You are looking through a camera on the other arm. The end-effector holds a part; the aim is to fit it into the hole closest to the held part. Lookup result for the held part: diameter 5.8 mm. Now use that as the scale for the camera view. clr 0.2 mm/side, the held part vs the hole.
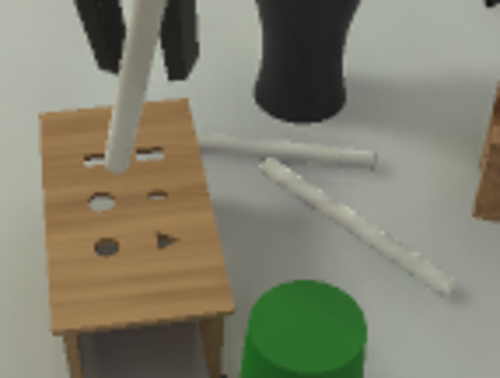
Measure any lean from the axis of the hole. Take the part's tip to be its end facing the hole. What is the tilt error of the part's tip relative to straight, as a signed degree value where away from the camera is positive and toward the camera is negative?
+20°
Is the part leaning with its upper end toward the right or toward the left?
Its upper end is leaning toward the right.
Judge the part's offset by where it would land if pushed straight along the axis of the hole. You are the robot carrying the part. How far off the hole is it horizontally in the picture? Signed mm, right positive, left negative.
+4.1 mm
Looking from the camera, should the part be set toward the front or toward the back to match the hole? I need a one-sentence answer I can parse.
It should be set toward the front.
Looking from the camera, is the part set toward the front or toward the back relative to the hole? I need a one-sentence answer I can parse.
It is set toward the back.
